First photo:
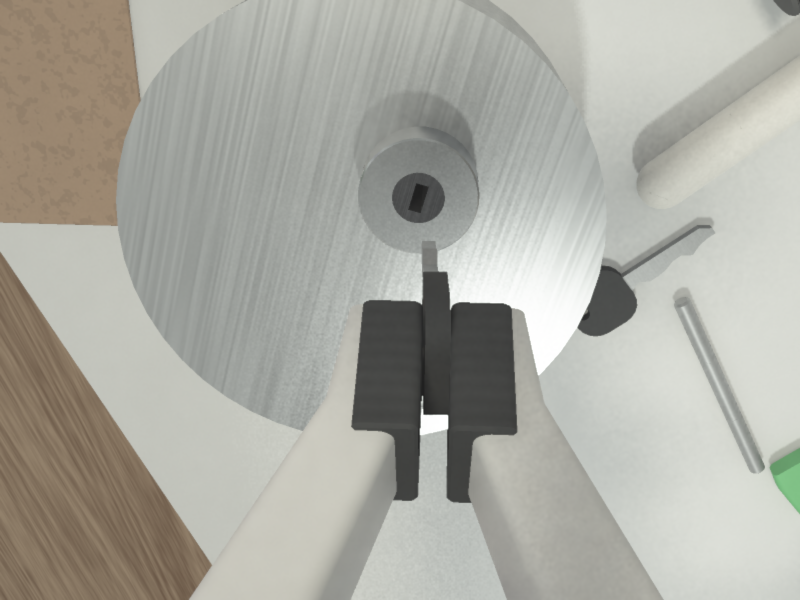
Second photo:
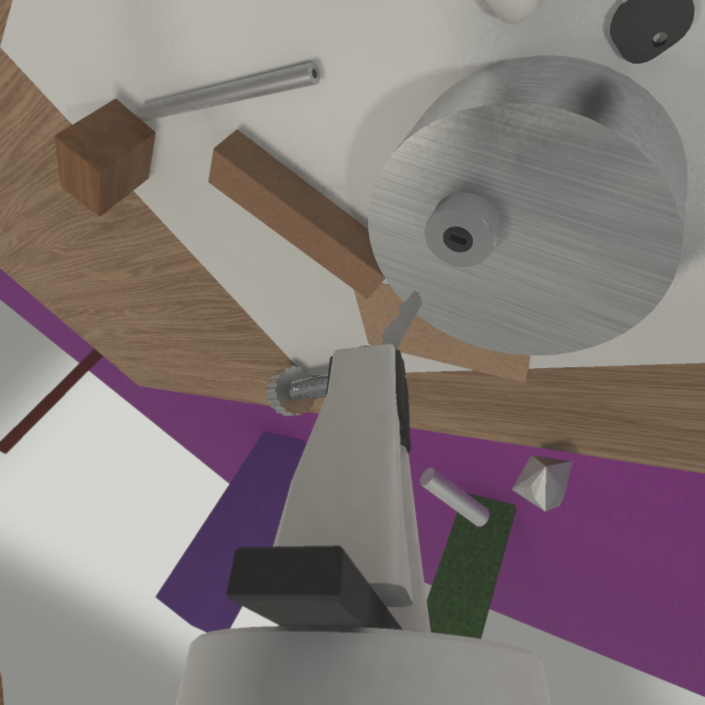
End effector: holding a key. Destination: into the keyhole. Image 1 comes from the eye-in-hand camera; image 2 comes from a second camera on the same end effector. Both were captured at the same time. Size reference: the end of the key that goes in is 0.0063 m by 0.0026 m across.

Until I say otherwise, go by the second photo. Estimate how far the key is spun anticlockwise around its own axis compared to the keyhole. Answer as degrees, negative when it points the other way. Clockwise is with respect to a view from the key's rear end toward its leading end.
15.5
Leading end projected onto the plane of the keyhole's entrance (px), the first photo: (431, 185)
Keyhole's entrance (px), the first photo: (418, 198)
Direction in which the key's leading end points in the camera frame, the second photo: [0.45, -0.71, 0.55]
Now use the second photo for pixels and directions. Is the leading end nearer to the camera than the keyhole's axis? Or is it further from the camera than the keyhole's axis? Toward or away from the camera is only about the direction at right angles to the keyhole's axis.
Nearer
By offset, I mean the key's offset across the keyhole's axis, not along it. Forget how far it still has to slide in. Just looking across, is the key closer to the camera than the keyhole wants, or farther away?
closer
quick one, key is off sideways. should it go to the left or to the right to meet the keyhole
to the right
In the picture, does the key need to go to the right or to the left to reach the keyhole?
It needs to go to the right.
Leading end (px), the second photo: (416, 294)
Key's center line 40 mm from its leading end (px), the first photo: (435, 346)
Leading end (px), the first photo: (428, 245)
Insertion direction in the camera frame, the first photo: [0.05, -0.43, 0.90]
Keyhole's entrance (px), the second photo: (457, 239)
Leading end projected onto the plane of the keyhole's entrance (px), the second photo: (450, 232)
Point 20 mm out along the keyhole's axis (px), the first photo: (415, 229)
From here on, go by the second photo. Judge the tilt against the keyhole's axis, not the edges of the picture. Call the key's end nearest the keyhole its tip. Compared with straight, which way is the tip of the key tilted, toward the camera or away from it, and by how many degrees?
Away from the camera, 2.5°
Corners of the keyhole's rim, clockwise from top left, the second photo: (450, 233), (466, 239), (464, 245), (448, 239)
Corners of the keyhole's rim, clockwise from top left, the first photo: (416, 183), (428, 186), (420, 213), (408, 209)
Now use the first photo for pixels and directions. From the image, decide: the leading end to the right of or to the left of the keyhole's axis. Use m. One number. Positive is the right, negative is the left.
0.0028
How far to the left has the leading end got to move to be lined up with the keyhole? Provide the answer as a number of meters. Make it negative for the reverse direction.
0.0028
